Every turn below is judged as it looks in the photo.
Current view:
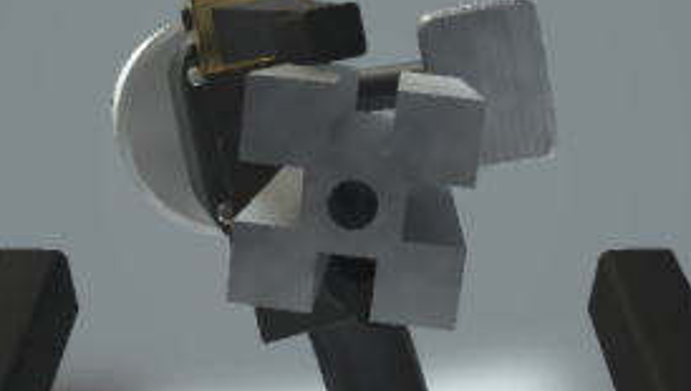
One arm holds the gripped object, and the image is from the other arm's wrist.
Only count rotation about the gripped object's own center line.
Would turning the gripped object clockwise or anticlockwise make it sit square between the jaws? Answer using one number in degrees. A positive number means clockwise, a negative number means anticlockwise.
-17
